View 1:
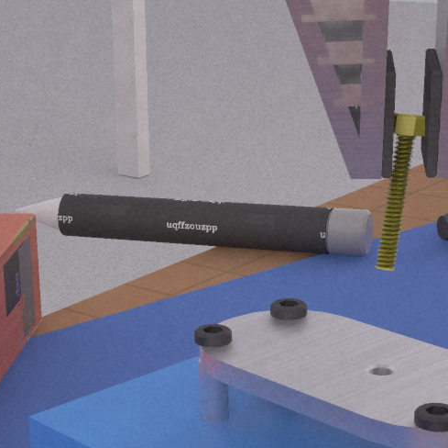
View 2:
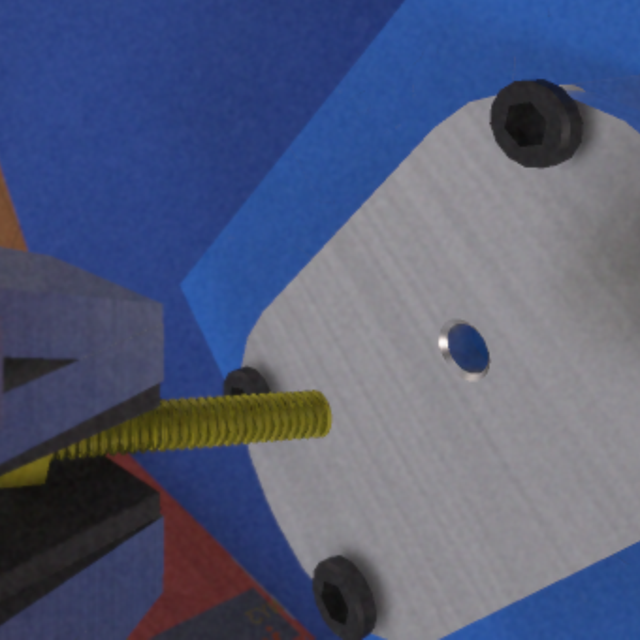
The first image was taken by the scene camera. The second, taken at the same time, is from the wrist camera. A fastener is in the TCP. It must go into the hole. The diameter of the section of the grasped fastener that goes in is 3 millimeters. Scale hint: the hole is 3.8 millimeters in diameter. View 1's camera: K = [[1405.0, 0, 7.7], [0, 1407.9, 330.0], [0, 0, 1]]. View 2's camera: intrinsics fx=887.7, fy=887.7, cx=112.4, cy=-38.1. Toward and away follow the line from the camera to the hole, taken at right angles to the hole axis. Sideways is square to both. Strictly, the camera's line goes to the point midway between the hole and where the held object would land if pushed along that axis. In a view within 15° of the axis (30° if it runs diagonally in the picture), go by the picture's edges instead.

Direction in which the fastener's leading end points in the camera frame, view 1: [-0.10, 0.97, 0.22]
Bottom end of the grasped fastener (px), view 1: (384, 268)
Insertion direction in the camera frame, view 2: [0.85, 0.00, 0.53]
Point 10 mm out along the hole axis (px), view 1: (382, 309)

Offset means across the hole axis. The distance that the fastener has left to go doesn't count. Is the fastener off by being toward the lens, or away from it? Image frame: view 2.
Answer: Toward the lens, 1.0 mm.
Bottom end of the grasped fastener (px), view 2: (319, 413)
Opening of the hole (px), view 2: (463, 349)
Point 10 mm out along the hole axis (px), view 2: (377, 381)
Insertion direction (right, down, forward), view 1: [0.07, 0.93, 0.35]
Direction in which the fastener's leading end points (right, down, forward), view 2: [0.91, 0.13, 0.38]
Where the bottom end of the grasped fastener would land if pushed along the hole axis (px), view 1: (381, 372)
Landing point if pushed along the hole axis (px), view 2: (476, 354)
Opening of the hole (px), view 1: (381, 369)
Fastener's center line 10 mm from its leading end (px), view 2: (191, 423)
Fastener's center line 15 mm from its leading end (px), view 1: (400, 170)

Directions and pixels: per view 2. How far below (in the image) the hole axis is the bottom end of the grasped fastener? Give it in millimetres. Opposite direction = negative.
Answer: +0.7

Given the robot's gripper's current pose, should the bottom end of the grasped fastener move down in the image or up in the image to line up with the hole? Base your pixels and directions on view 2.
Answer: Up

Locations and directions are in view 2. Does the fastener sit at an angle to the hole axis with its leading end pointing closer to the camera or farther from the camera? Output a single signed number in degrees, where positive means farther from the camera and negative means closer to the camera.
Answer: -3

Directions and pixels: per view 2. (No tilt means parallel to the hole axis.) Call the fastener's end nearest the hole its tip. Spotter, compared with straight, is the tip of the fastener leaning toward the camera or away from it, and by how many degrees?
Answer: Toward the camera, 3°
